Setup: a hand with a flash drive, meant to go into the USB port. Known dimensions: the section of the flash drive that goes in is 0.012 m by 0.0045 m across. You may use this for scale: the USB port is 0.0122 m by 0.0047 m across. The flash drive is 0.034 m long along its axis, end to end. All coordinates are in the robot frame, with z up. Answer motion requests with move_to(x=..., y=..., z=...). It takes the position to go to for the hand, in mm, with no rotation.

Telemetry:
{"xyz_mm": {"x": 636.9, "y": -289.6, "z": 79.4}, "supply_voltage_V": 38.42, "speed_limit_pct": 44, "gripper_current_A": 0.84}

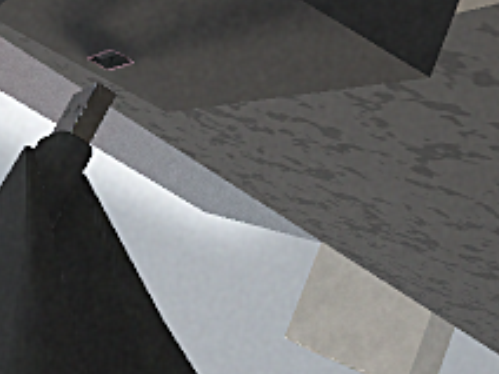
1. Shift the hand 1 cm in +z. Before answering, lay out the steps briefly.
Now at {"x": 636.9, "y": -289.6, "z": 79.4}
Move by {"x": 0.0, "y": 0.0, "z": 10.0}
x: 636.9 + 0.0 = 636.9
y: -289.6 + 0.0 = -289.6
z: 79.4 + 10.0 = 89.4
Answer: move_to(x=636.9, y=-289.6, z=89.4)
